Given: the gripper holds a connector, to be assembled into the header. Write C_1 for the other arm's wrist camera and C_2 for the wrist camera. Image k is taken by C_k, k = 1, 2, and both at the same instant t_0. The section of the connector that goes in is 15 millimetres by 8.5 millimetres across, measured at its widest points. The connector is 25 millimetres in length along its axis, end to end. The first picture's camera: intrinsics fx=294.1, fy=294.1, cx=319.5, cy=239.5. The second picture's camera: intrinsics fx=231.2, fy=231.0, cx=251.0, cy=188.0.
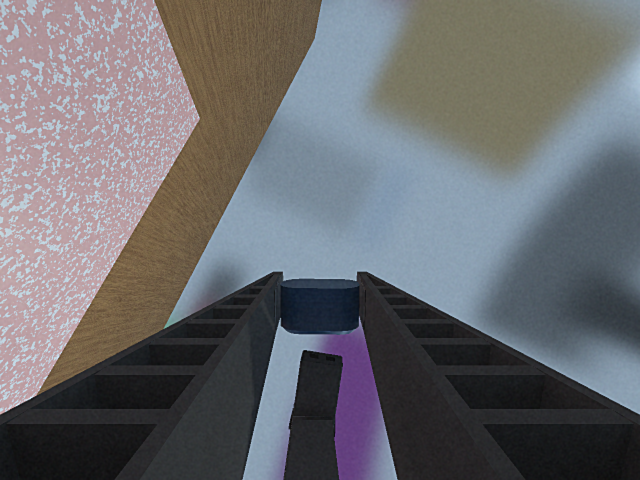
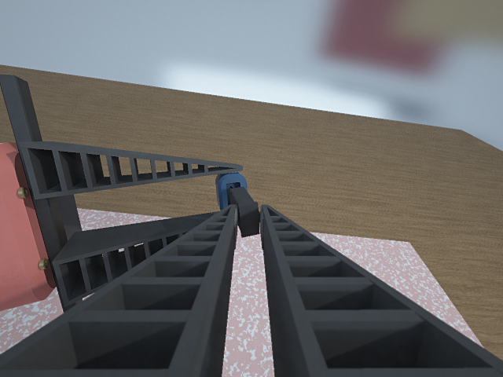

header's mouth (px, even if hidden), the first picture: (322, 327)
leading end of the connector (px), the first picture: (322, 357)
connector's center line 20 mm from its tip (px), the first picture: (314, 410)
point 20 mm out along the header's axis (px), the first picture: (322, 381)
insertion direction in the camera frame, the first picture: [0.00, -1.00, -0.04]
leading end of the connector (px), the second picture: (237, 199)
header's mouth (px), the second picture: (234, 194)
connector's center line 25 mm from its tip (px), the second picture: (249, 220)
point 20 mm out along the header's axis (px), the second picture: (241, 203)
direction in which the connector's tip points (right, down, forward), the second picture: [-0.27, -0.34, 0.90]
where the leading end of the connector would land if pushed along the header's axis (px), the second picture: (234, 195)
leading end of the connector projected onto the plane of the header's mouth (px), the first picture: (322, 327)
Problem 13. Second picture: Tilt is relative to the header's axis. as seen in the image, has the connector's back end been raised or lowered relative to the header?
it's been lowered.
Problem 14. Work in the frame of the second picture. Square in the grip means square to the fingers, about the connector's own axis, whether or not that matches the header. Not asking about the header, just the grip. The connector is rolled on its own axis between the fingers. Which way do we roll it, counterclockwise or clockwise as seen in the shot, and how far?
Clockwise, 4°
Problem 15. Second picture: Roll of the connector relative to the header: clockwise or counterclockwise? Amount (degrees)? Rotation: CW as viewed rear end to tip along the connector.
counterclockwise, 2°
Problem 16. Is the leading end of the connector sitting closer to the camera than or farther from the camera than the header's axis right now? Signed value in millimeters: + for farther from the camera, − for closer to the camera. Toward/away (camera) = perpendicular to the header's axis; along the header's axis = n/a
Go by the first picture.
0.0
